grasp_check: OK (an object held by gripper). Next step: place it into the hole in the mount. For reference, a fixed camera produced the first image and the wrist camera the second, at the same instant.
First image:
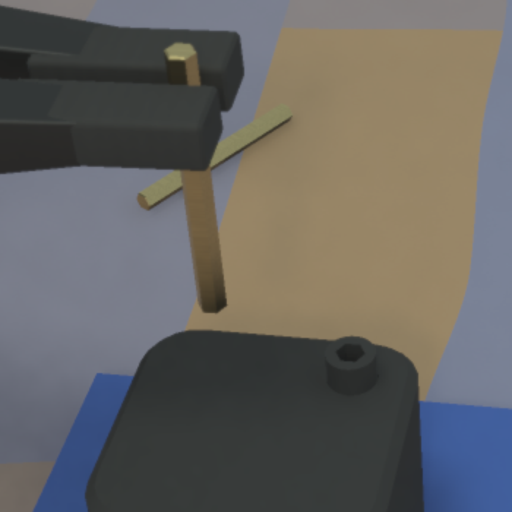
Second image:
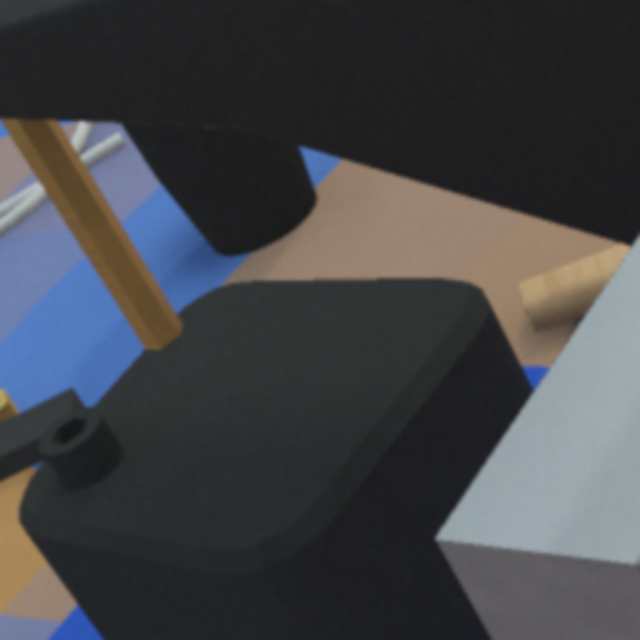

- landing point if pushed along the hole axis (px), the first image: [220, 359]
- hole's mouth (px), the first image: [350, 352]
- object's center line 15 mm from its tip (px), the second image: [89, 217]
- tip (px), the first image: [212, 306]
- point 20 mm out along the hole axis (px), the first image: [342, 249]
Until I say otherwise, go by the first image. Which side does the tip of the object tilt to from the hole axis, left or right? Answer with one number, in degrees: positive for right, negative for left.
-1
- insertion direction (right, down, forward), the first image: [0.00, 0.77, 0.64]
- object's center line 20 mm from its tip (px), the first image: [198, 198]
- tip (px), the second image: [165, 338]
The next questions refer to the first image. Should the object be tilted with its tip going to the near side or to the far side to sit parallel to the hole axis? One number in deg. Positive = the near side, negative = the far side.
1
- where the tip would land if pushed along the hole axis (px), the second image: [214, 417]
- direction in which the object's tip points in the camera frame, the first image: [-0.02, 0.76, 0.65]
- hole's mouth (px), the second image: [69, 430]
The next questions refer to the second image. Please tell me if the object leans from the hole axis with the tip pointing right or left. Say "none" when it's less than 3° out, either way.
none
